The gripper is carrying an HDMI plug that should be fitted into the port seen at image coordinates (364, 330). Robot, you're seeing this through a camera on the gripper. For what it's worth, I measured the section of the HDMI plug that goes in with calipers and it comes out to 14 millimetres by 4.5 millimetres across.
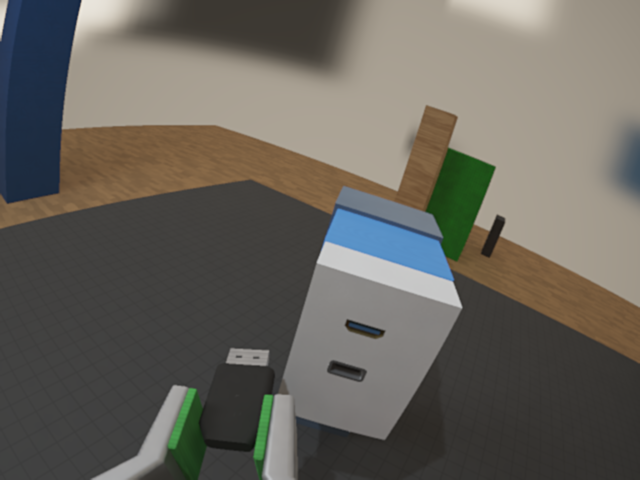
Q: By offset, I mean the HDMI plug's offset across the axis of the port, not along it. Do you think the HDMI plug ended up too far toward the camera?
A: No
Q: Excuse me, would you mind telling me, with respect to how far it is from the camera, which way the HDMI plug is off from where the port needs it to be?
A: Too far from the camera
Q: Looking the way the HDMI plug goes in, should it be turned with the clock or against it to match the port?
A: With it
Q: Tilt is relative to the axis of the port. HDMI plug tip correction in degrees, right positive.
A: 9
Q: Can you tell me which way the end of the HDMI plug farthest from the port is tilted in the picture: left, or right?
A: Right
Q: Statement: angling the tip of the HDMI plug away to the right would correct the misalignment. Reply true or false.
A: true
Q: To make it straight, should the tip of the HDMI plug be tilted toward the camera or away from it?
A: The tip should be tilted 2° away from the camera.
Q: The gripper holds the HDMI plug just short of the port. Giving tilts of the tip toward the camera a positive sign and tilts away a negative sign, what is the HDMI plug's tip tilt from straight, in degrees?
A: +2°
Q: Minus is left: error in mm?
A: -35.8 mm
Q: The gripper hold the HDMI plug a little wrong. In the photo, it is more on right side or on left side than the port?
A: Left side
